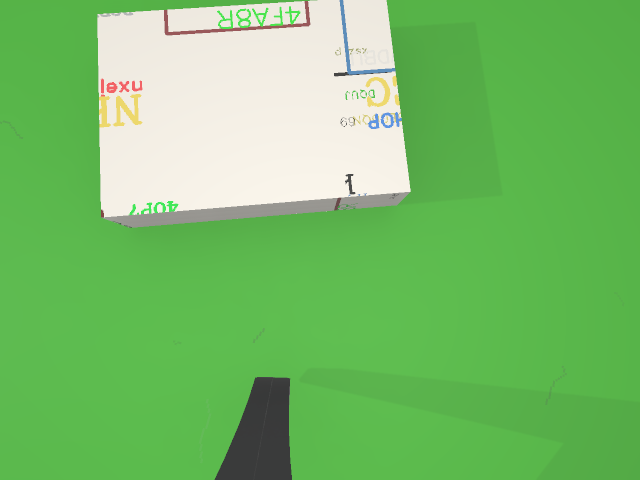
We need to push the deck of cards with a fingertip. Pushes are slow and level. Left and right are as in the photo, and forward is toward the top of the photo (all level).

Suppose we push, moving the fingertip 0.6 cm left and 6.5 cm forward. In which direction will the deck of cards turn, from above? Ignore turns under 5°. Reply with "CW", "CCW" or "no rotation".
no rotation

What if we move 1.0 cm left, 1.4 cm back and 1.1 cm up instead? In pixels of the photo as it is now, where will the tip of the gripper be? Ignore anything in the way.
(231, 446)
